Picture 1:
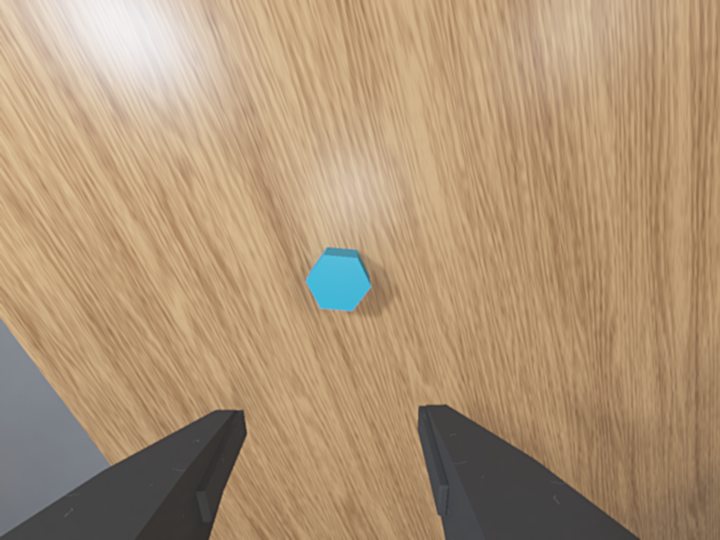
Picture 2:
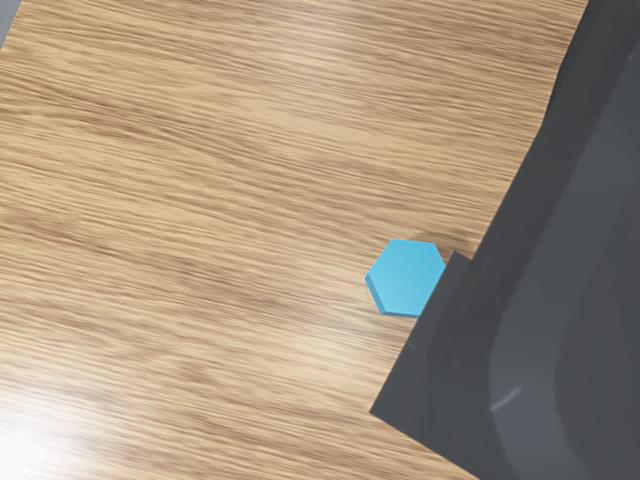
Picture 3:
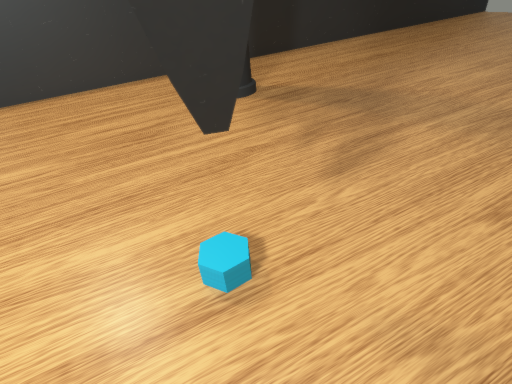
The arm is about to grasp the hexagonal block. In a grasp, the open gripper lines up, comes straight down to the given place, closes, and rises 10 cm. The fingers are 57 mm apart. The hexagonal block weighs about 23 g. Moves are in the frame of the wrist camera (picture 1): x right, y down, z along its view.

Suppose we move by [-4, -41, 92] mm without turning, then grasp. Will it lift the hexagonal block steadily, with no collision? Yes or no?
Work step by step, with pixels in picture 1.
Open fingertips: [293, 284] and [384, 282]
Their height above the table: 27 mm
Way in: clear.
Between the pads: nothing. They close 5 mm short of it.
Answer: No

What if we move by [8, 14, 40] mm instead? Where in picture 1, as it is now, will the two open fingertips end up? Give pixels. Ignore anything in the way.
[296, 410] and [420, 407]

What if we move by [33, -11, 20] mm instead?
[348, 368] and [491, 365]

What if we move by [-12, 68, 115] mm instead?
[288, 439] and [370, 437]

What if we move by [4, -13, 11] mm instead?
[267, 372] and [422, 369]

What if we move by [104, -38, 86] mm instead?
[469, 290] and [562, 287]

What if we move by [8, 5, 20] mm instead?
[284, 410] and [428, 406]
